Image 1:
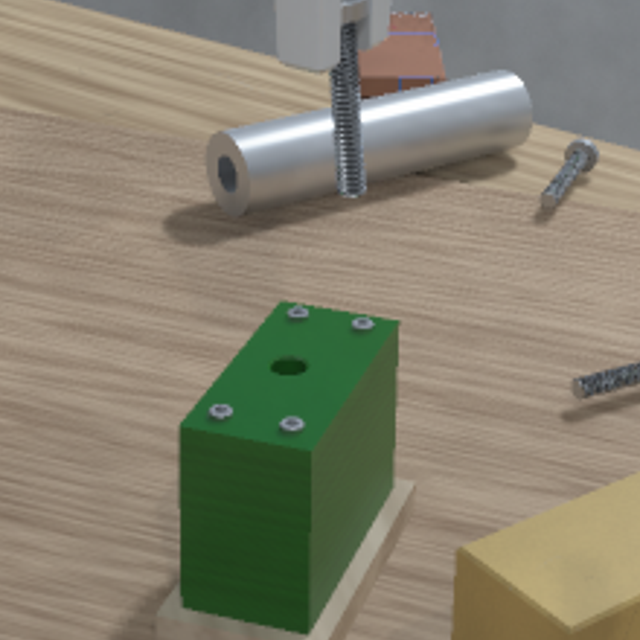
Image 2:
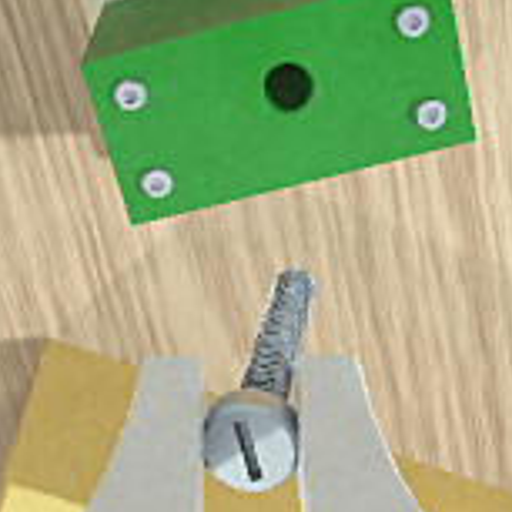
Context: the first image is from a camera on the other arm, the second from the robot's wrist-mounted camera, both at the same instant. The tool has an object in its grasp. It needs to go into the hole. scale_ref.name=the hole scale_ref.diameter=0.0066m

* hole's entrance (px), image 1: (288, 365)
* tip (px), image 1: (351, 191)
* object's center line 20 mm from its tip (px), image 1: (344, 86)
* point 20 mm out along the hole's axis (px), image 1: (289, 264)
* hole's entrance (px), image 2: (287, 88)
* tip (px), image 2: (294, 286)
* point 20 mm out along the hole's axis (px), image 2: (292, 134)
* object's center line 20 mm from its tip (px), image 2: (272, 366)
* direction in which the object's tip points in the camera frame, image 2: [0.15, -0.50, 0.85]
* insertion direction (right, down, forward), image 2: [0.00, -0.50, 0.87]
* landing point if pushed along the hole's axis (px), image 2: (285, 177)
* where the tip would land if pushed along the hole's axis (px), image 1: (347, 384)
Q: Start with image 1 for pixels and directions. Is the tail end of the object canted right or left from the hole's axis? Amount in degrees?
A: left, 4.4°
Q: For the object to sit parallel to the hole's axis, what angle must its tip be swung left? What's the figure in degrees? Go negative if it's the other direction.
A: 4.4
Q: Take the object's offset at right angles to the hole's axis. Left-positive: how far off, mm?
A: -10.4 mm
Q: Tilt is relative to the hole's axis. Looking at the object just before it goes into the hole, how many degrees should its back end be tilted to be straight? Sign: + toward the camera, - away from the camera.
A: -7.4°
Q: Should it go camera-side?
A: No.
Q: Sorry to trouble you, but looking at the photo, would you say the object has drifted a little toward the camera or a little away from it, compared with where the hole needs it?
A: toward
